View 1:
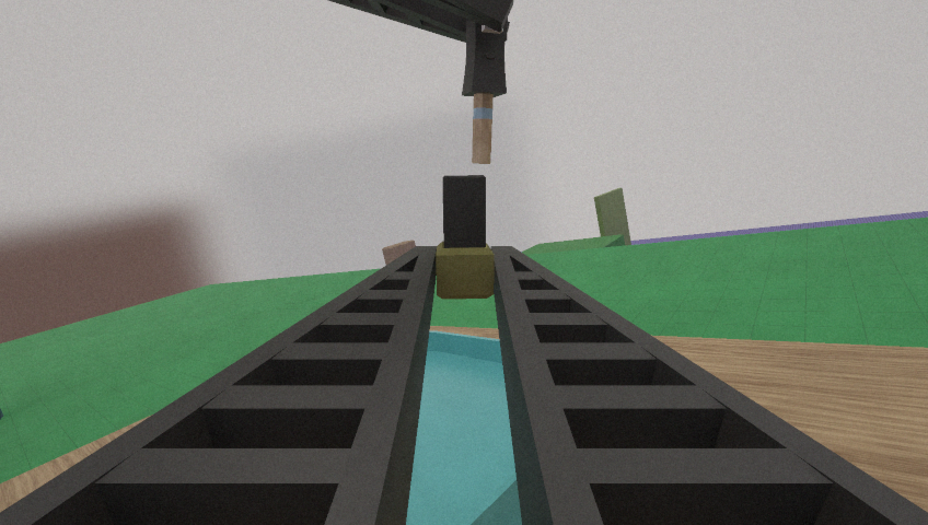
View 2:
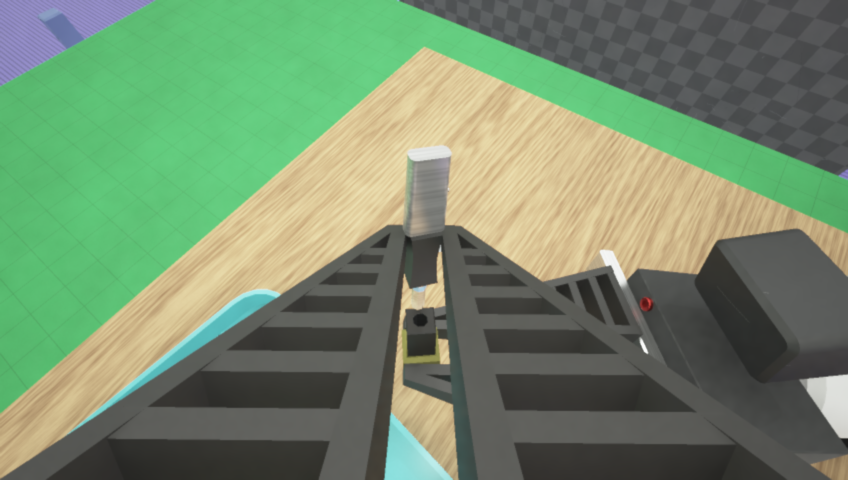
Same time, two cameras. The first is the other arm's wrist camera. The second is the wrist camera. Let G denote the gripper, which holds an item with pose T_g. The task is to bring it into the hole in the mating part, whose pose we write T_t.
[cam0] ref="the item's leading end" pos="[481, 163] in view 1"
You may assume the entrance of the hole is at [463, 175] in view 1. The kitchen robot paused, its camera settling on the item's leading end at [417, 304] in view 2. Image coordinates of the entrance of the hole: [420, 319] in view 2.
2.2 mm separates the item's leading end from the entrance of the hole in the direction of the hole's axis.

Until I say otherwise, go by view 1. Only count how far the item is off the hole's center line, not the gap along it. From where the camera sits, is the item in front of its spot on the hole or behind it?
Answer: behind
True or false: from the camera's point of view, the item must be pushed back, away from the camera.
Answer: False
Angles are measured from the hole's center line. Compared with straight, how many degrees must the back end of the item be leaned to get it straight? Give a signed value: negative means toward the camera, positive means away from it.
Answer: +3°
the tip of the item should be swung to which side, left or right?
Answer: right
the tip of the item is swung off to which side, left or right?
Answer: left
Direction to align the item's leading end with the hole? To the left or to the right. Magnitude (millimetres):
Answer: 4 mm left
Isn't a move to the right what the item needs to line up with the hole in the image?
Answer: No
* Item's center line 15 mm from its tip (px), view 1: [483, 81]
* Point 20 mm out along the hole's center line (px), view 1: [462, 66]
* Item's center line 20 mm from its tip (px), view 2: [421, 257]
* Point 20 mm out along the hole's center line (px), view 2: [420, 276]
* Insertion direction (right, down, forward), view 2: [-0.01, 0.66, 0.75]
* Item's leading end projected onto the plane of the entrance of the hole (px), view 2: [417, 308]
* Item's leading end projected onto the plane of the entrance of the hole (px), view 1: [481, 175]
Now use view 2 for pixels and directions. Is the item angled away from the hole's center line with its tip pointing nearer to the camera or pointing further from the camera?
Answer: Nearer
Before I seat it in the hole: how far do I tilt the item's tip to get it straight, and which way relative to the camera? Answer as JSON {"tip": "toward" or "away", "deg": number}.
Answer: {"tip": "away", "deg": 2}
